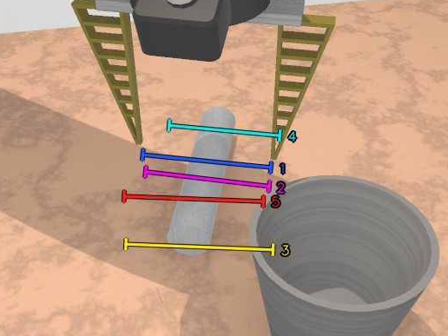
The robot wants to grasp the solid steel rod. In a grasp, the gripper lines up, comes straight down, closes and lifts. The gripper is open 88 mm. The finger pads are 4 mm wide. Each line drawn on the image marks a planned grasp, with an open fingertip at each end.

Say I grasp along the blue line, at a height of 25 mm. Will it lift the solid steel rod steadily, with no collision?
No
